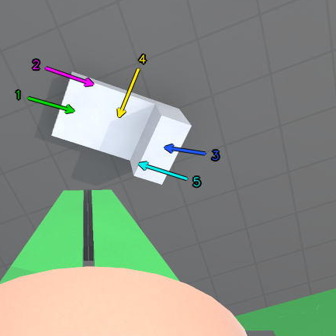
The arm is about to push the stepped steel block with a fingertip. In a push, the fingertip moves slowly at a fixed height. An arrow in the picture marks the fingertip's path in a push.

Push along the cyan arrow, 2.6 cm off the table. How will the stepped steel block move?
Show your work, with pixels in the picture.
The push goes from [186, 178] to [139, 164].
In the picture, it goes mostly left.
The center of mass is at [131, 130]. Projected to the push's height, it's at [132, 135].
The push's line passes below the center of mass.
Pushing left, below the center of mass, turns it clockwise.
Answer: It slides, and turns clockwise by about 25° (seen from above).
